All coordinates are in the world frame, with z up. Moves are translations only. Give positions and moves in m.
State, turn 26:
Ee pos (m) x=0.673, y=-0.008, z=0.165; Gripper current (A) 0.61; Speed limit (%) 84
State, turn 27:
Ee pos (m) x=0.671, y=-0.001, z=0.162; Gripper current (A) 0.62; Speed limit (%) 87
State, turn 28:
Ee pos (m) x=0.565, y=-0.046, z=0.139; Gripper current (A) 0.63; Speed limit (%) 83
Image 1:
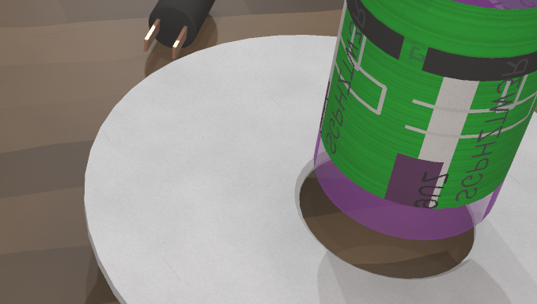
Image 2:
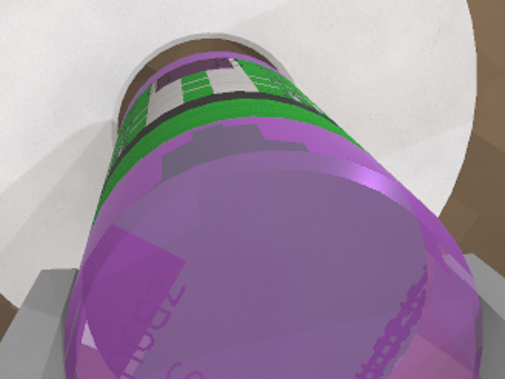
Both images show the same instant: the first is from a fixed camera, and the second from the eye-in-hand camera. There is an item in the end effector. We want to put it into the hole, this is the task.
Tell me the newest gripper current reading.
0.63 A
